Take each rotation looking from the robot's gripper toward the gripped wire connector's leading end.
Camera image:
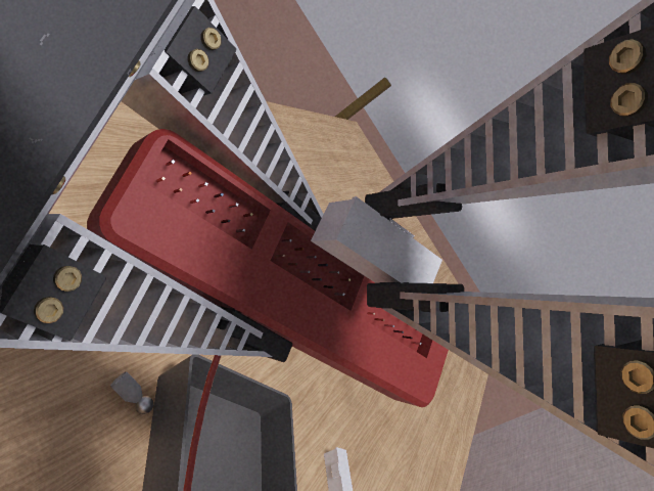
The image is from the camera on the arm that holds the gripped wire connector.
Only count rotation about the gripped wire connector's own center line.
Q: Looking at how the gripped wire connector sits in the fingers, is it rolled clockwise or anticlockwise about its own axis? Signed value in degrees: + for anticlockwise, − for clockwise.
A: -29
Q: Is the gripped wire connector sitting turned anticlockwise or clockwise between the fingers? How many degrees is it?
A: clockwise, 29°
